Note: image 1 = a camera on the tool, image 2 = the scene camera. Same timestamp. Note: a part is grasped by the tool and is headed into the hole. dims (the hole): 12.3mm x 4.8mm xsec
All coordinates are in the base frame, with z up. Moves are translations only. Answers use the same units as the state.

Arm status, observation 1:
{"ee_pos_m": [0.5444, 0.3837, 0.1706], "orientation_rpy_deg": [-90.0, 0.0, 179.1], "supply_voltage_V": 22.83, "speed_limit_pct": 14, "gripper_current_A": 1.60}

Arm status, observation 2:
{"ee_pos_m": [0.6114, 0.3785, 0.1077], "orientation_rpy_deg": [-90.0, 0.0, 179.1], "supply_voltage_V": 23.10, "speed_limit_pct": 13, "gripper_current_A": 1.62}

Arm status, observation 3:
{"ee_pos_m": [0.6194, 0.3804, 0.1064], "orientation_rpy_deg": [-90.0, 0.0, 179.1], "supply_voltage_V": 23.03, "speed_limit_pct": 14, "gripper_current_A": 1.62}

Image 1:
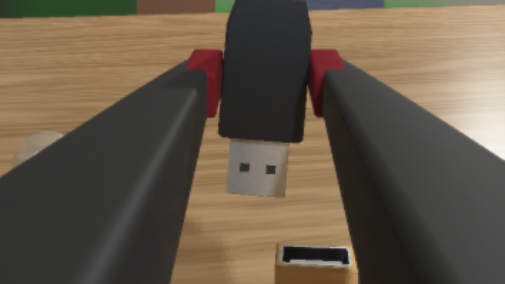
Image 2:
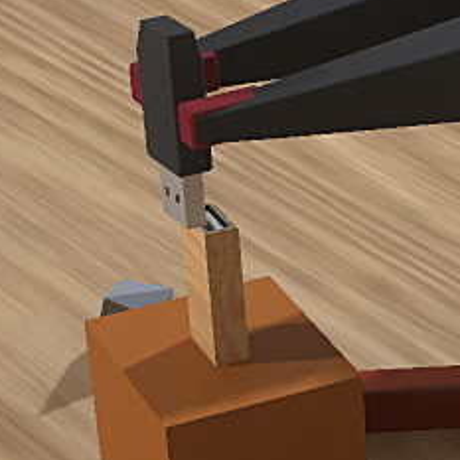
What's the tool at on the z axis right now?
0.1064
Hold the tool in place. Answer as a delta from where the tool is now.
[0.0000, 0.0000, 0.0000]
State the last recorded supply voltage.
23.03 V
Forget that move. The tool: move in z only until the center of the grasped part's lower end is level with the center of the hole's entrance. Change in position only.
[0.0000, 0.0000, -0.0072]
